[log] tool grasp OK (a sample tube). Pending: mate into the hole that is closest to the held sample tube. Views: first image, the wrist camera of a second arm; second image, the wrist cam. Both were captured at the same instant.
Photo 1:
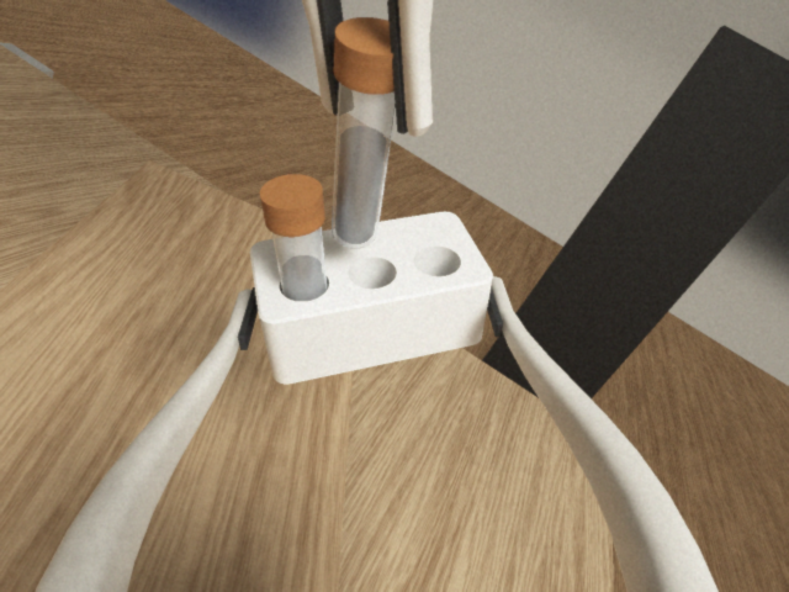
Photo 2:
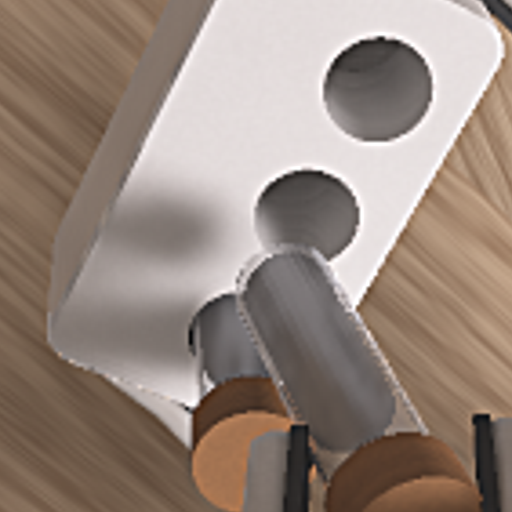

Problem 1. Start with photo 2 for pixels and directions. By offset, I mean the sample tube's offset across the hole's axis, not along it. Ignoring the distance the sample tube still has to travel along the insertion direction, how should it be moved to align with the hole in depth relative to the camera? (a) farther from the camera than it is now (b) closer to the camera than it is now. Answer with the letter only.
b

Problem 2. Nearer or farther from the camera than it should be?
farther

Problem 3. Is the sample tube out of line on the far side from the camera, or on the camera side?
On the far side from the camera, 2 mm.

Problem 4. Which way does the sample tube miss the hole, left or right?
left

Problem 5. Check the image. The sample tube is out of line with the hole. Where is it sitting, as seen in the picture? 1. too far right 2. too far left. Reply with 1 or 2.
2

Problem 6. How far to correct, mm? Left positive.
-4 mm

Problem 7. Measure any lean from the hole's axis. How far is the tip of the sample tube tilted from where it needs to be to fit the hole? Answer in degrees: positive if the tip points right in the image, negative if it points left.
-10°
